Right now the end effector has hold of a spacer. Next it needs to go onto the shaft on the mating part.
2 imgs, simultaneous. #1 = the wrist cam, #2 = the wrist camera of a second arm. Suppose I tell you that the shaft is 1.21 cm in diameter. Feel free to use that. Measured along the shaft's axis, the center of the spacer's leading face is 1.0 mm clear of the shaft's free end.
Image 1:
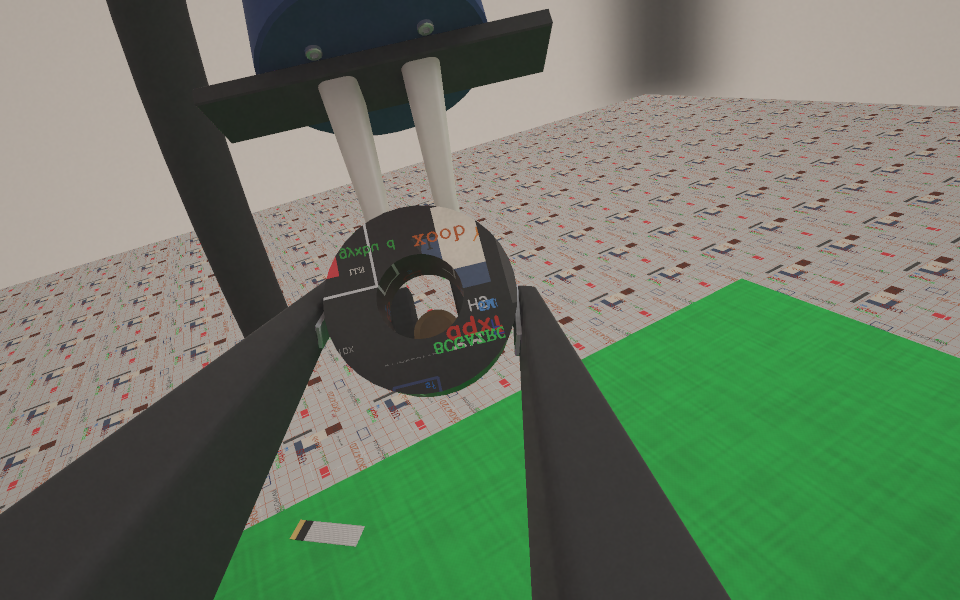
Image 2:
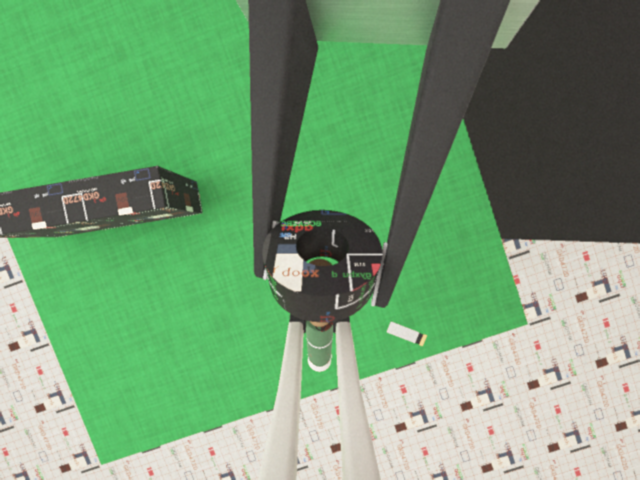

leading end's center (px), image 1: (428, 311)
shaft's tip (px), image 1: (437, 331)
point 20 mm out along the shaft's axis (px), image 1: (428, 315)
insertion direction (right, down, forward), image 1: [0.02, 0.22, 0.98]
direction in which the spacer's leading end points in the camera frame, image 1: [0.02, 0.22, 0.98]
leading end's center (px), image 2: (322, 274)
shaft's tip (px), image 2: (319, 266)
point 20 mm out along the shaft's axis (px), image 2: (319, 230)
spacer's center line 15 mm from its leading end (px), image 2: (322, 248)
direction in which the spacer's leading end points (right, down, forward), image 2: [0.00, 0.70, 0.71]
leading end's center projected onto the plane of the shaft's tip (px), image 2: (322, 276)
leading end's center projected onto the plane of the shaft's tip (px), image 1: (428, 312)
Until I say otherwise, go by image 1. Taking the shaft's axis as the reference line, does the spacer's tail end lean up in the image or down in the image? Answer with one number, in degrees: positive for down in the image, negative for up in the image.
0
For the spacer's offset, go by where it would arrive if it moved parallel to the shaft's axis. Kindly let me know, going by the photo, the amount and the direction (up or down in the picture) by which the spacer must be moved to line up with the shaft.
Down, 4.9 mm
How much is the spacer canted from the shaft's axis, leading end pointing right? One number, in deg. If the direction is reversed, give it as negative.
0
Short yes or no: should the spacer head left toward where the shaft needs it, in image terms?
No
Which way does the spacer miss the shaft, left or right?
left
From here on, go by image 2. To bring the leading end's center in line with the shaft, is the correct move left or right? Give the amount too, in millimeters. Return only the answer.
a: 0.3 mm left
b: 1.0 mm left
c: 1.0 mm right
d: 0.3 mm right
b
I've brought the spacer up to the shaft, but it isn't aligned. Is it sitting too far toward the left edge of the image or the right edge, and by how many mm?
The right edge, 1.0 mm
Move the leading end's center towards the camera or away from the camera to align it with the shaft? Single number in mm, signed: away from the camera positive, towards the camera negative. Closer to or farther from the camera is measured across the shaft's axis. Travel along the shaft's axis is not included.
5.3
